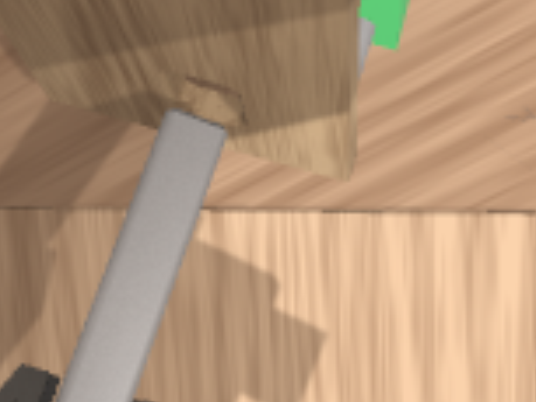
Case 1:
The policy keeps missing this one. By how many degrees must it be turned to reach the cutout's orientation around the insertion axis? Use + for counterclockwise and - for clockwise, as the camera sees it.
17°
